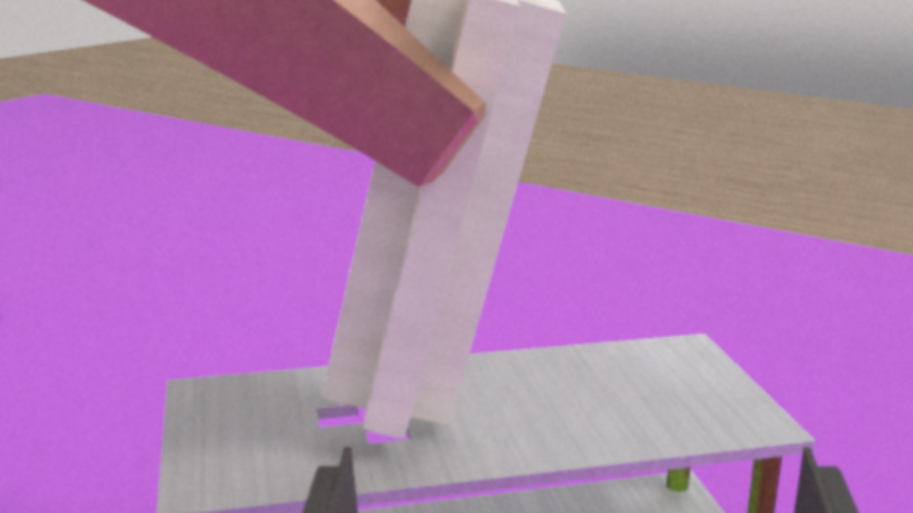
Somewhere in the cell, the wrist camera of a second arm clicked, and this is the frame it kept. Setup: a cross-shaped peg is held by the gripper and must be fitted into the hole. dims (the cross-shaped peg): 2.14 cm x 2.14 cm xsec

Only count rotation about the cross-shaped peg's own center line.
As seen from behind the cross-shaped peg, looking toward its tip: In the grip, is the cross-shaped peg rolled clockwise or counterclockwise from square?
counterclockwise

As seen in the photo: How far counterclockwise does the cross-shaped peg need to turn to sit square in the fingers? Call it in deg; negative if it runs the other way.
-17
